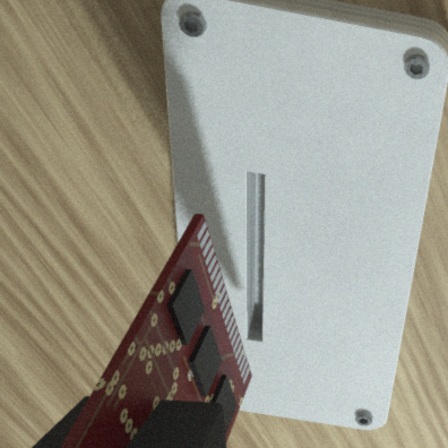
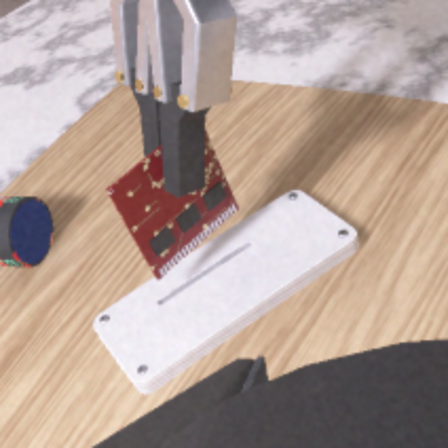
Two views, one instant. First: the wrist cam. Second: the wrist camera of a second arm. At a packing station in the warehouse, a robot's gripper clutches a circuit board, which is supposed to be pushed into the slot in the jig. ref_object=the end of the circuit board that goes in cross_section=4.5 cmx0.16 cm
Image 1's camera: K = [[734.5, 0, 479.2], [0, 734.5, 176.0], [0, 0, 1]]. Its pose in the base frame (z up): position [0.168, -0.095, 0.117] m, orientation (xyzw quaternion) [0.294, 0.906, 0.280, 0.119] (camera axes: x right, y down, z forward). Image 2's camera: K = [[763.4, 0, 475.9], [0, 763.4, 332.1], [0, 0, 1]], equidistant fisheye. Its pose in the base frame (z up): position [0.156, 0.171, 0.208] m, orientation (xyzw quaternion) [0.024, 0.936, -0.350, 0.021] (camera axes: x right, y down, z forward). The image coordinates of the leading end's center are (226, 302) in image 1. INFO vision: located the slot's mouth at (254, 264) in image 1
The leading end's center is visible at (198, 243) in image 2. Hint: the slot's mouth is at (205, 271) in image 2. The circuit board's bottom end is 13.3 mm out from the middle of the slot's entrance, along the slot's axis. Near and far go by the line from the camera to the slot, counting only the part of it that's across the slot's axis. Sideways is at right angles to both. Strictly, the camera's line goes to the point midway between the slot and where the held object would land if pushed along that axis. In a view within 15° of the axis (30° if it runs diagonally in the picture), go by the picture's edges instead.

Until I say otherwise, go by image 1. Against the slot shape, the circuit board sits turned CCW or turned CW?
CCW

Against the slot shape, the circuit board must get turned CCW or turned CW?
CW

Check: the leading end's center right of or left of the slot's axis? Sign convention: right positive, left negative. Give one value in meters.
-0.0019

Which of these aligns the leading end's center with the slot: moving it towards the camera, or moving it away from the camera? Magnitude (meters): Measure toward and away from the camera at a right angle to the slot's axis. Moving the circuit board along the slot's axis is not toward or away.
0.0017 m away

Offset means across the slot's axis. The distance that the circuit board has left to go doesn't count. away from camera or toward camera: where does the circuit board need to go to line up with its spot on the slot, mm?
away from camera, 1.7 mm

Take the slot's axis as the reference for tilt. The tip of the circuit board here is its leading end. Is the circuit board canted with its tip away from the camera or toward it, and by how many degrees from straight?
Tip toward the camera, 4°
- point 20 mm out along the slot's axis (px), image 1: (222, 337)
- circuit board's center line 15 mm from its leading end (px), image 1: (196, 367)
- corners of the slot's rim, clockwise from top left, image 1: (246, 171), (264, 174), (261, 341), (246, 339)
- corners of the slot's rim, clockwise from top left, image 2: (156, 301), (249, 239), (253, 243), (160, 305)
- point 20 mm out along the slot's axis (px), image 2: (190, 235)
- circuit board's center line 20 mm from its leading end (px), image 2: (180, 206)
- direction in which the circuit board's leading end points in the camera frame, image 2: [0.11, 0.63, 0.77]
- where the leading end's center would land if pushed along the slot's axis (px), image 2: (208, 267)
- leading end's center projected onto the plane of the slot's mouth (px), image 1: (248, 255)
